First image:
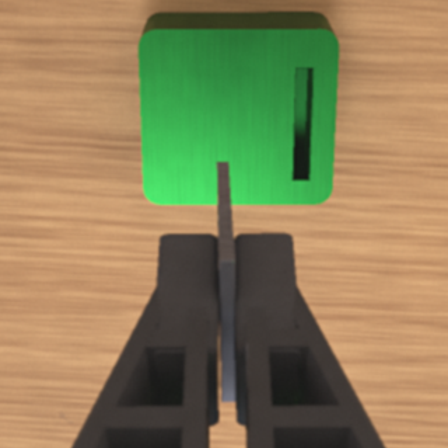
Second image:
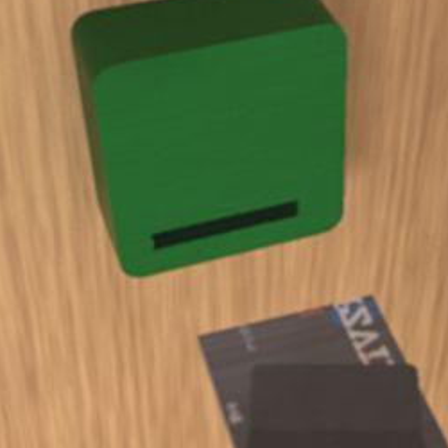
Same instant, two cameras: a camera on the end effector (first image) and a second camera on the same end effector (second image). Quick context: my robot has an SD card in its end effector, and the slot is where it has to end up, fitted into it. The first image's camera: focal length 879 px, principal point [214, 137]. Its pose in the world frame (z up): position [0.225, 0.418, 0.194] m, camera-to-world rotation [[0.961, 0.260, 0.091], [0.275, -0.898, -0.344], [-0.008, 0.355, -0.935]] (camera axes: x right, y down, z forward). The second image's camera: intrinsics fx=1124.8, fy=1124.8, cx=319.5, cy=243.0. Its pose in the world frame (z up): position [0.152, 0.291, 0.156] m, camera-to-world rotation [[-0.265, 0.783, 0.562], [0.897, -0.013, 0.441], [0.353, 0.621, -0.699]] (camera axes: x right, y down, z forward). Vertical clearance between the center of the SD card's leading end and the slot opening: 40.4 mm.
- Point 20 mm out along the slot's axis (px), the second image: [265, 303]

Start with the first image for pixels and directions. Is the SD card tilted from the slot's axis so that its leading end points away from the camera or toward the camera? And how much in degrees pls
3° toward

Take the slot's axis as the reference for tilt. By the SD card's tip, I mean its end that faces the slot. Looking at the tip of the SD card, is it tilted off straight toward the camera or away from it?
Toward
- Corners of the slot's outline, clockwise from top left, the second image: [152, 234], [298, 200], [299, 216], [154, 251]

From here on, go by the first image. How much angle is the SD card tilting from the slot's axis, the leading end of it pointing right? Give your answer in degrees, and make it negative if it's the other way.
-1
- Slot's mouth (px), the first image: [302, 125]

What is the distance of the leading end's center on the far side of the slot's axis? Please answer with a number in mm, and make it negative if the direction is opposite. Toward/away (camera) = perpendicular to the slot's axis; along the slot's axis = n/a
1.2
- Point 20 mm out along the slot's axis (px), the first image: [311, 160]
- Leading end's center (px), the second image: [286, 319]
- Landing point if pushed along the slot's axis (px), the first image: [223, 140]
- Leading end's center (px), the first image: [223, 224]
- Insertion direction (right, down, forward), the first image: [0.01, -0.36, 0.93]
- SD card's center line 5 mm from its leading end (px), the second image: [297, 345]
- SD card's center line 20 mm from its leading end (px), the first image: [226, 287]
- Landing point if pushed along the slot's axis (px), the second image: [200, 147]
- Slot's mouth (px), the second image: [227, 225]
